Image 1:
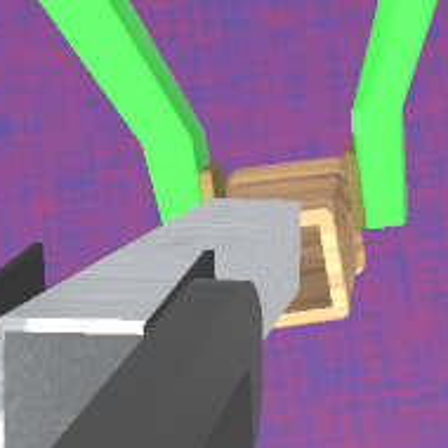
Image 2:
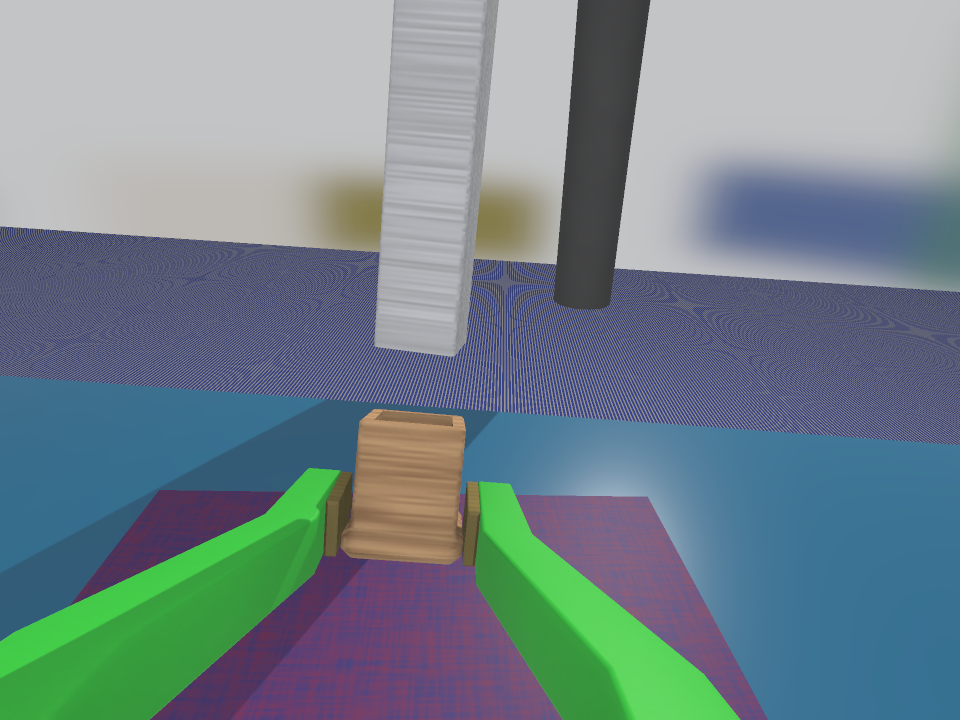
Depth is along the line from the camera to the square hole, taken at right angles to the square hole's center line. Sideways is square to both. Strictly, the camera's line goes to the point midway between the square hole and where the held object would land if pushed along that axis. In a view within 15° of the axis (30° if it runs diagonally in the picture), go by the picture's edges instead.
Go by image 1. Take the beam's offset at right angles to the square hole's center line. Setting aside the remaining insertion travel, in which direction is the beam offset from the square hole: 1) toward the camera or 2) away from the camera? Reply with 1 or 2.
1

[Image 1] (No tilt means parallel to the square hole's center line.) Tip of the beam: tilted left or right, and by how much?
Right by 5.7°

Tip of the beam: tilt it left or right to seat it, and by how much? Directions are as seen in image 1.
Left by 5.7°

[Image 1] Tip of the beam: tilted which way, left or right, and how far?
5.7° to the right

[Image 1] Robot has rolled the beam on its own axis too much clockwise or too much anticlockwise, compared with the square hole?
clockwise

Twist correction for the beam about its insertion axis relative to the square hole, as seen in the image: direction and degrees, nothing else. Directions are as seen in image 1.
counterclockwise 9.3°

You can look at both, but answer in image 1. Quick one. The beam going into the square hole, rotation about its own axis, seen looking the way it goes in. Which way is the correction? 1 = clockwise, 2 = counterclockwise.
2

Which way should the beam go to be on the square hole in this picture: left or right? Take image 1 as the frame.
right

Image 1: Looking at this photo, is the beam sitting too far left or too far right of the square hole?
It's sitting too far left.

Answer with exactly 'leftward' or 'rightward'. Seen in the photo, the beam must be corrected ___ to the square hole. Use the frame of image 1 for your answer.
rightward

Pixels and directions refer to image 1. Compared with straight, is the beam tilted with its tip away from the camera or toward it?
It's tilted with its tip away from the camera.
